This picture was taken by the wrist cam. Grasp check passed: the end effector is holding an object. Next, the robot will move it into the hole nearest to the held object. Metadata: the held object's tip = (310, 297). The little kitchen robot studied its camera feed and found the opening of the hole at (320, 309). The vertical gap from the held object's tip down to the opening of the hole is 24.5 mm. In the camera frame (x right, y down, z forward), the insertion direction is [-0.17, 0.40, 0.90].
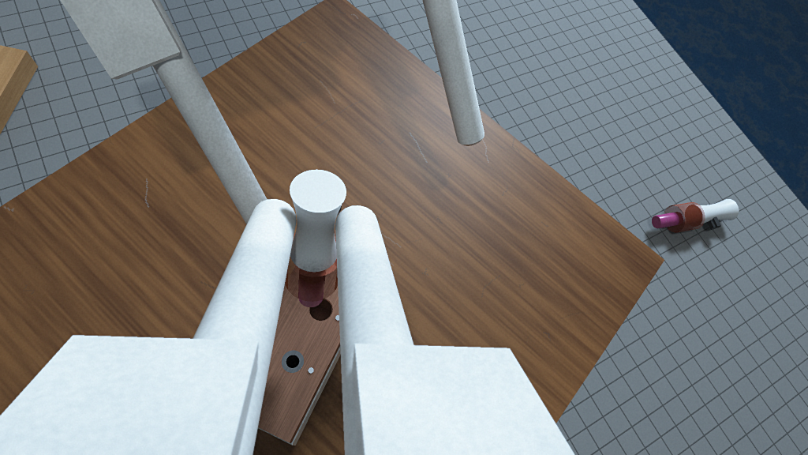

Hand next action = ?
Swing the object's rear end 13° down in the image, pivoting on its tip. Shift the object 0.0036 m right and 0.0022 m up in the image. Then push it straight in.
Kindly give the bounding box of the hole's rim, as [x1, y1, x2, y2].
[309, 298, 331, 320]
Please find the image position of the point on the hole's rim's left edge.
(309, 309)
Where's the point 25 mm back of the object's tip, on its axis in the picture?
(313, 256)
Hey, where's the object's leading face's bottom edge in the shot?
(309, 307)
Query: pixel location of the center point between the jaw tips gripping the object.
(316, 220)
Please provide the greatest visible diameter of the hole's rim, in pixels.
23
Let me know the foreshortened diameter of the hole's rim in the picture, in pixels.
22
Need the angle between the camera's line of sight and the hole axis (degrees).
14
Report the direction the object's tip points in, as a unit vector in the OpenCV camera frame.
[-0.18, 0.58, 0.79]
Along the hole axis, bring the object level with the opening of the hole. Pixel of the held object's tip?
(310, 314)
